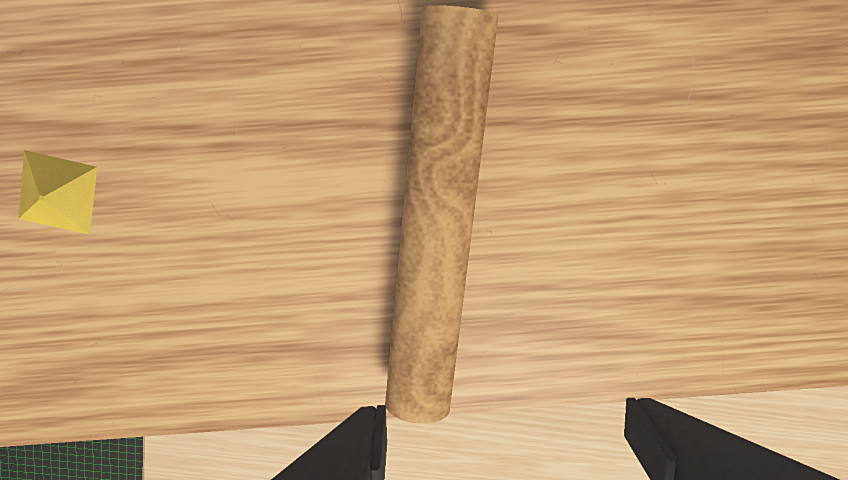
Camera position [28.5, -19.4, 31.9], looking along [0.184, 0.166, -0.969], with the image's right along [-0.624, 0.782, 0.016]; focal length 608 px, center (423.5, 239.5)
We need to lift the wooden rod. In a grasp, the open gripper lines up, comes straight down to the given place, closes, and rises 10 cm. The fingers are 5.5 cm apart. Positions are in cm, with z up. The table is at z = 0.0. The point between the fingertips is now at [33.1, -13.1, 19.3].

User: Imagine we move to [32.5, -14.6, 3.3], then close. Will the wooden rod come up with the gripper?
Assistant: No.
